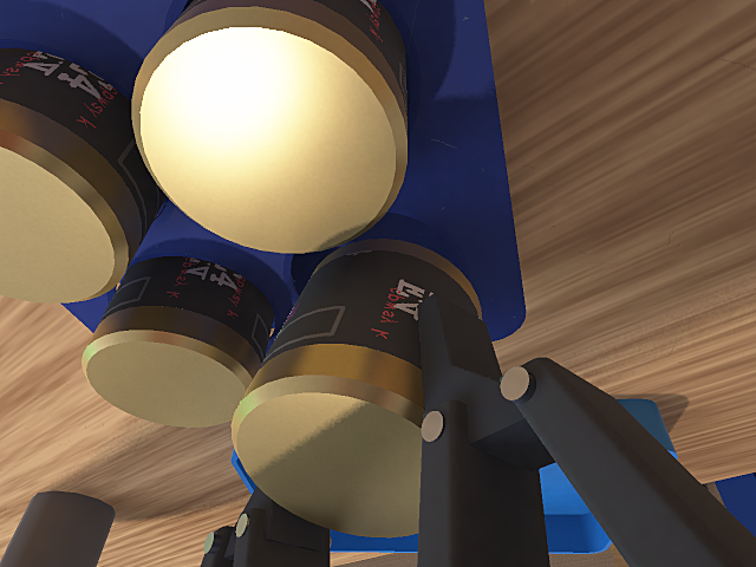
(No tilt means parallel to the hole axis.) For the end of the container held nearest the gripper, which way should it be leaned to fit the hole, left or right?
right

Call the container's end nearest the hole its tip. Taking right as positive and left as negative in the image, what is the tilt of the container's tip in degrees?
10°

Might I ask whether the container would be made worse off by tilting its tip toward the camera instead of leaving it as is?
No

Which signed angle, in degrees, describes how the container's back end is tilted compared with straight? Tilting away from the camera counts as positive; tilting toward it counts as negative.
-10°

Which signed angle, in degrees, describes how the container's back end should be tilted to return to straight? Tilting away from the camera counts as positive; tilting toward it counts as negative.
+10°

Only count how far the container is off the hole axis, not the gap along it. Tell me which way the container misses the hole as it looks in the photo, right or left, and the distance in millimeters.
Right, 4.9 millimeters

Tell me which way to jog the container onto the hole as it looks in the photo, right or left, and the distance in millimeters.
Left, 4.9 millimeters

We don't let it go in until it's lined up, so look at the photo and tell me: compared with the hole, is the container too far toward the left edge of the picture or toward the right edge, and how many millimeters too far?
Toward the right edge, 4.9 mm

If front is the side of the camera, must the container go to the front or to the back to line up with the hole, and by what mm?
To the back, 2.0 mm.

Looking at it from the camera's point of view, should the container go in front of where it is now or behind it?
behind

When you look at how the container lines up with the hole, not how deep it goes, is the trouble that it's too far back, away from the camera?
No
